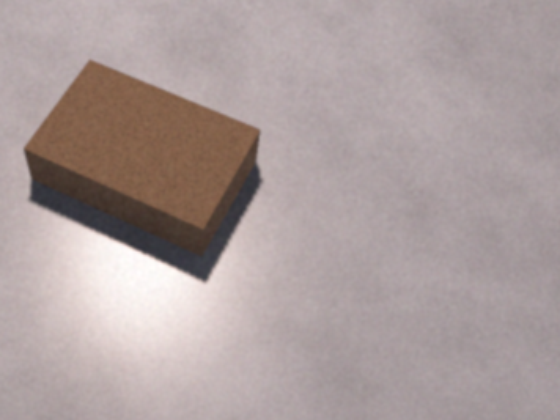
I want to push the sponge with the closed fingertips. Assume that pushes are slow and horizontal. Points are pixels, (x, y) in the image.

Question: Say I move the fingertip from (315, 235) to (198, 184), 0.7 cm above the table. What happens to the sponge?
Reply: It slides along with almost no turn.
